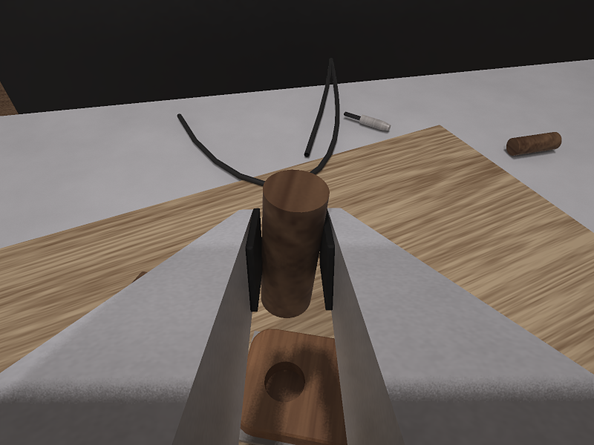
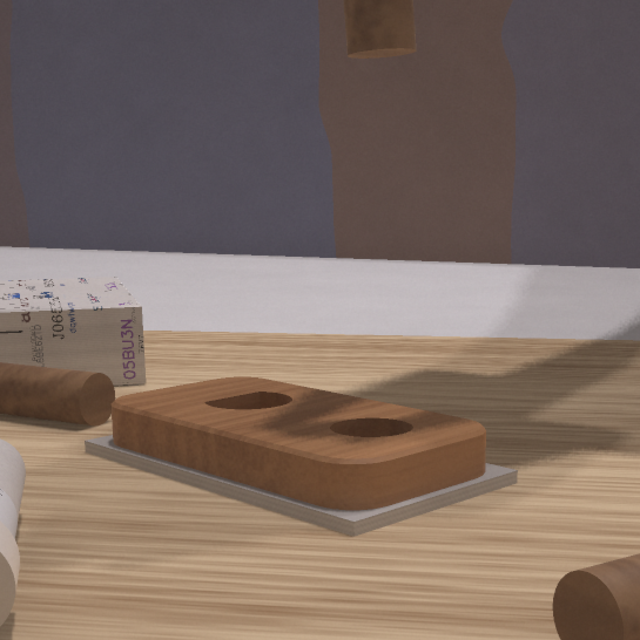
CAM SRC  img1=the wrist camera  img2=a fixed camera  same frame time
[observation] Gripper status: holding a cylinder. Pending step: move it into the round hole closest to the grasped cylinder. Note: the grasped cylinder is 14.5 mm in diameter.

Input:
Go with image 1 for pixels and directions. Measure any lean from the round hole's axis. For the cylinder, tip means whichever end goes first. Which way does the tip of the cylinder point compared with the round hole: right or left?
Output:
Left
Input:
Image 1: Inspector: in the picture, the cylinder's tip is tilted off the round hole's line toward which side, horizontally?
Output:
Left
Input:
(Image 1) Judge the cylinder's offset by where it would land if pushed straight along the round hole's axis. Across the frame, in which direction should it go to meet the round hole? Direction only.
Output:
left
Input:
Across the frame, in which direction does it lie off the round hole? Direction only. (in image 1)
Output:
right
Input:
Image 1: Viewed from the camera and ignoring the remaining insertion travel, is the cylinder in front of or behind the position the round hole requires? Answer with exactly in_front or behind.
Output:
in_front
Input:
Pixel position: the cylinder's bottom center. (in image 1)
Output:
(285, 296)
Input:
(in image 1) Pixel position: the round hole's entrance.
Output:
(284, 381)
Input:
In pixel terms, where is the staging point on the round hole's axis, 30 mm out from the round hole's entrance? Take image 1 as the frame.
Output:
(282, 348)
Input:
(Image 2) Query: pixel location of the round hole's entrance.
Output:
(371, 427)
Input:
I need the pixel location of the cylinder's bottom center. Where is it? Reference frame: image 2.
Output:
(381, 53)
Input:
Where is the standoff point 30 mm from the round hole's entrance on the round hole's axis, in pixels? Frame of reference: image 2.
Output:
(370, 289)
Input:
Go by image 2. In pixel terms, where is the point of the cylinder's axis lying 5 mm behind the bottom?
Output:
(380, 28)
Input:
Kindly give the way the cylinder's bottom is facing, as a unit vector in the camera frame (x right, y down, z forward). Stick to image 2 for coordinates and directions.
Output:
[0.08, 0.97, 0.22]
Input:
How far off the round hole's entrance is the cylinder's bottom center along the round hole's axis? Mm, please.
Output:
78.2 mm
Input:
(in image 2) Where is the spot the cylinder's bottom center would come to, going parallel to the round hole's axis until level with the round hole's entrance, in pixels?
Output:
(382, 418)
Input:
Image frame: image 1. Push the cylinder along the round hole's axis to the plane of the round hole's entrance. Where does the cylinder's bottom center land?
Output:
(290, 400)
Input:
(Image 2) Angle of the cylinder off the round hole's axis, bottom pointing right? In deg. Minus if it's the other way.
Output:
4
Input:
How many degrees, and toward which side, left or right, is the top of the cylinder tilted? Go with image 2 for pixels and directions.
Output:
4 degrees, left
